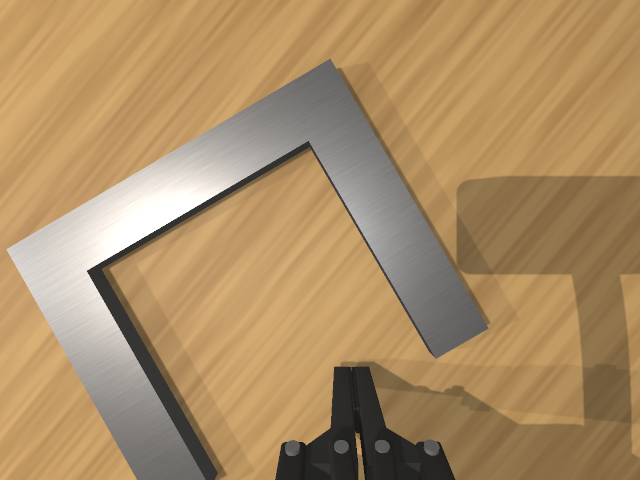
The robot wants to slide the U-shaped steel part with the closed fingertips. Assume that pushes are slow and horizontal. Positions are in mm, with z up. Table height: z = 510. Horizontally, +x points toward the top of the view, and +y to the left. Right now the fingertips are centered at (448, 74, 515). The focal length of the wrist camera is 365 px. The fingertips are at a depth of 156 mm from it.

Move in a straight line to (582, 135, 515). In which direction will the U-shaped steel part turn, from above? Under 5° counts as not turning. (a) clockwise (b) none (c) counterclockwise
c

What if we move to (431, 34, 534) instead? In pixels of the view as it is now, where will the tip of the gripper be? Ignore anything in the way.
(463, 440)
